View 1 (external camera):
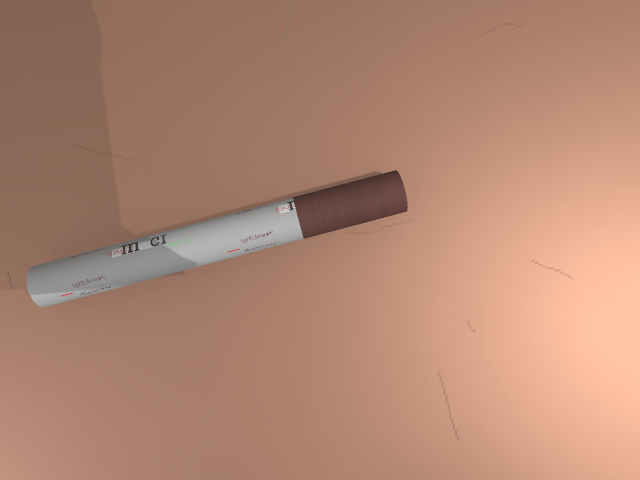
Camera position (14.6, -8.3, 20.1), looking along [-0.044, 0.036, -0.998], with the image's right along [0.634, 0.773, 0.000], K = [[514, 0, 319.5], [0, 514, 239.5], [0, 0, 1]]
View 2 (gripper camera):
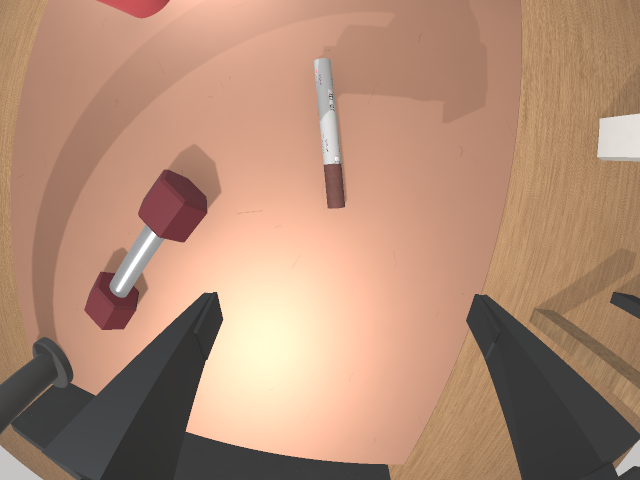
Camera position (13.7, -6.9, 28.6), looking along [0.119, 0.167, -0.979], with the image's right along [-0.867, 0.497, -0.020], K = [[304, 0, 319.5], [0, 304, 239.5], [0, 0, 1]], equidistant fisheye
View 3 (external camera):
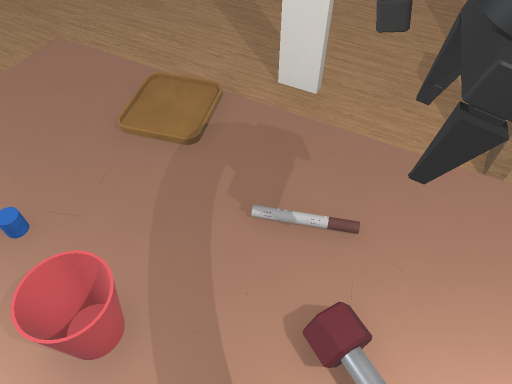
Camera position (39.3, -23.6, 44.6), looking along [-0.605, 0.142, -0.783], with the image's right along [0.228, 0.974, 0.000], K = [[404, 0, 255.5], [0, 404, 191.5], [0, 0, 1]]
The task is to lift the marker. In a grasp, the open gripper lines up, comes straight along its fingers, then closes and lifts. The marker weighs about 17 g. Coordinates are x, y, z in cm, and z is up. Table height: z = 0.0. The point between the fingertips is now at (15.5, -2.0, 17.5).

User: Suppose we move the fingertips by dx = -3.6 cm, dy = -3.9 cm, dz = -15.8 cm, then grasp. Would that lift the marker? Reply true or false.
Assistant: false

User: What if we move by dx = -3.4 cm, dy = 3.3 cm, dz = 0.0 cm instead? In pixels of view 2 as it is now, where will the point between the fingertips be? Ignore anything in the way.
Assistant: (451, 331)

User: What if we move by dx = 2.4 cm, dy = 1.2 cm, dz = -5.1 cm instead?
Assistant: (316, 308)
